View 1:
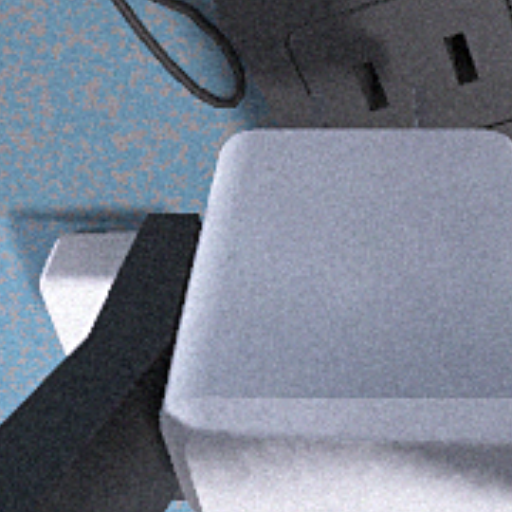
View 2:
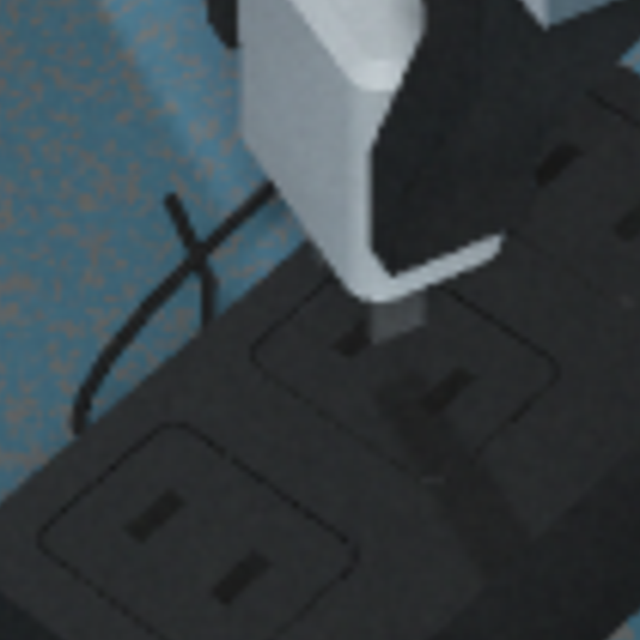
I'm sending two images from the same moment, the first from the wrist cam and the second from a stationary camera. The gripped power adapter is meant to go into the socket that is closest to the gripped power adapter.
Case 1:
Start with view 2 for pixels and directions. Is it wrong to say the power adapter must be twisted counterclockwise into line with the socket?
No
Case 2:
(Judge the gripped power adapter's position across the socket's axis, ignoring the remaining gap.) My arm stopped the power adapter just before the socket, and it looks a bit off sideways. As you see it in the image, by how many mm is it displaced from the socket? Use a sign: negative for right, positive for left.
+4.2 mm
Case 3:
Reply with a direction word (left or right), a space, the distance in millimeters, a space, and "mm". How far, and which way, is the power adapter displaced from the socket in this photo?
left 4.2 mm
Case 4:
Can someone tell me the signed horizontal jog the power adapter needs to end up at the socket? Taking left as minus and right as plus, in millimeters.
+4.2 mm
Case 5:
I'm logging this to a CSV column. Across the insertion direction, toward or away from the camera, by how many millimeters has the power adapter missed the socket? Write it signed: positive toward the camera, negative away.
-4.7
